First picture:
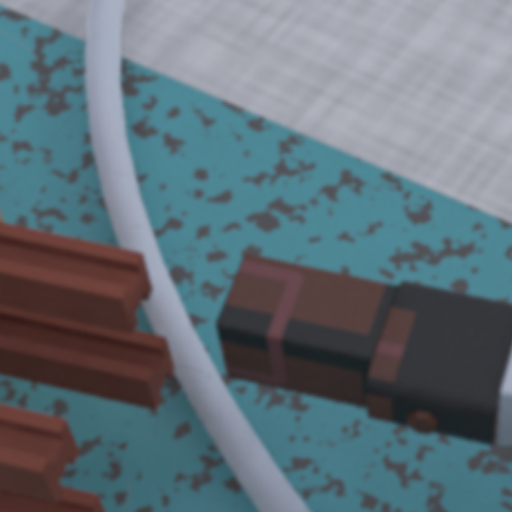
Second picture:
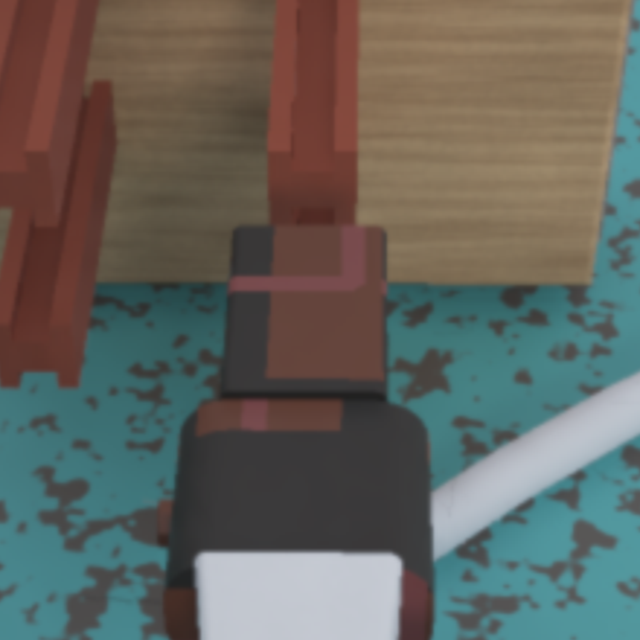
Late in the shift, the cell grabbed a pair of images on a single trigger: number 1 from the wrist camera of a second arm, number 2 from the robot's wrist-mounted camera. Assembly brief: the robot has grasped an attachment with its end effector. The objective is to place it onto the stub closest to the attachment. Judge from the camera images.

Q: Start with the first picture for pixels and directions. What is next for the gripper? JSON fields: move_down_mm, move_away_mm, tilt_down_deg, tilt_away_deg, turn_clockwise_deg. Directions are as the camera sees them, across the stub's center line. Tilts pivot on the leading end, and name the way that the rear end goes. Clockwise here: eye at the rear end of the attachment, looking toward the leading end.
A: {"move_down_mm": 0.0, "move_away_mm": 0.0, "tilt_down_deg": 0, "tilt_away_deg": 0, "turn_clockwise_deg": 0}
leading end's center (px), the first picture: x=235, y=315
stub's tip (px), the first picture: x=138, y=294
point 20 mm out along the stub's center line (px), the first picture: x=297, y=329
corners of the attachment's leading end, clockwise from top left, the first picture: x=244, y=249, x=255, y=307, x=226, y=380, x=213, y=324
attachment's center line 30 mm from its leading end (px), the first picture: x=479, y=369
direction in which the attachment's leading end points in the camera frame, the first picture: [-0.97, -0.23, 0.11]
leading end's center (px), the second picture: x=309, y=285
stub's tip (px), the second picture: x=312, y=190
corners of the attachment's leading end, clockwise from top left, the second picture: x=232, y=222, x=386, y=222, x=382, y=345, x=237, y=344
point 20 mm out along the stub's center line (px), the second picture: x=307, y=351
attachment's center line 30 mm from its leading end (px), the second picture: x=300, y=574
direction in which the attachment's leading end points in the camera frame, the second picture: [0.04, -0.76, 0.65]
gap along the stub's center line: 1.2 cm
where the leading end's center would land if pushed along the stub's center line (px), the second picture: x=312, y=190
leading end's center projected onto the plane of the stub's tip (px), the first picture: x=138, y=294
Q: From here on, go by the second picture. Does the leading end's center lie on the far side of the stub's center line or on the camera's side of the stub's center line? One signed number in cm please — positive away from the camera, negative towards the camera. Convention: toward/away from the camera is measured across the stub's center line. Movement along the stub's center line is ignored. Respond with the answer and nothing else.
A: 0.0
